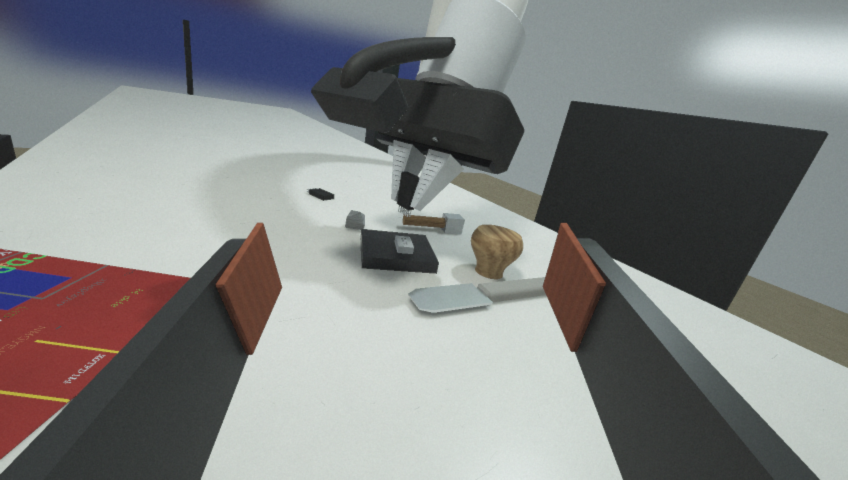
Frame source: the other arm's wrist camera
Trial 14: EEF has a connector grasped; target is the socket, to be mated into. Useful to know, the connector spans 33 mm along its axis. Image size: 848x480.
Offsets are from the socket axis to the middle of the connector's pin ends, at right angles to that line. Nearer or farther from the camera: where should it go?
nearer
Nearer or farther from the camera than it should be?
farther
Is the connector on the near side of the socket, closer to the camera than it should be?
No
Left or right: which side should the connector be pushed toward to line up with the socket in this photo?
right
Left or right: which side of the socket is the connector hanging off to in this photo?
left
